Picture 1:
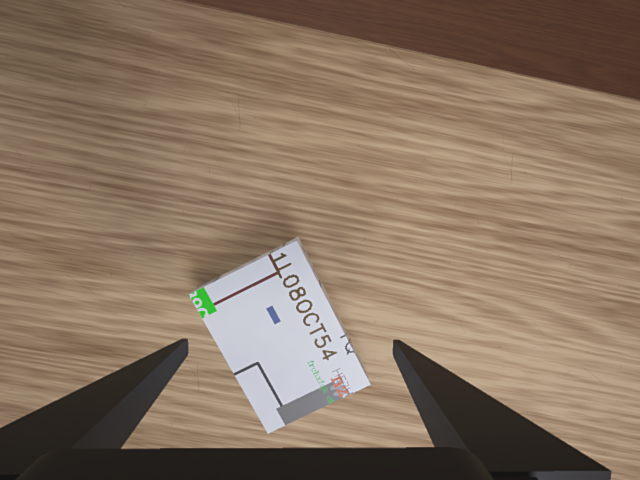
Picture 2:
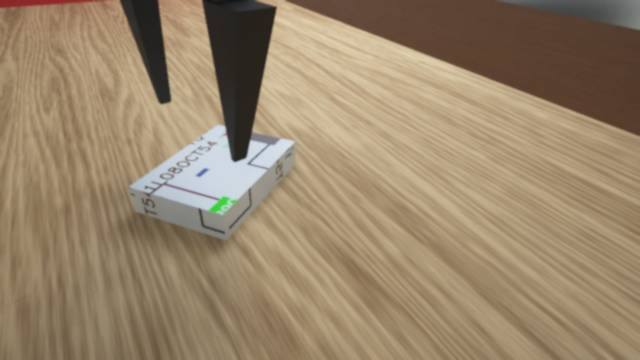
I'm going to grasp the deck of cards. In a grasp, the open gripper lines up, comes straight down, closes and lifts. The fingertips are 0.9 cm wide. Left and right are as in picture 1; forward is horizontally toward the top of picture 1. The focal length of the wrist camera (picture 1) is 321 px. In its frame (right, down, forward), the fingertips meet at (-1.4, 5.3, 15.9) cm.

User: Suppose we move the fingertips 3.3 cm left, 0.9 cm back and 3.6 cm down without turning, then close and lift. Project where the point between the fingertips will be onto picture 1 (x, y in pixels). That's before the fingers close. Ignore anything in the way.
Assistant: (241, 334)

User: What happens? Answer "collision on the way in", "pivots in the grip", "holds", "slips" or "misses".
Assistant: collision on the way in

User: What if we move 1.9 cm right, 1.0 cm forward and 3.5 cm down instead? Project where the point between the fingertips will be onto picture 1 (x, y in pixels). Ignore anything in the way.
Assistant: (326, 303)
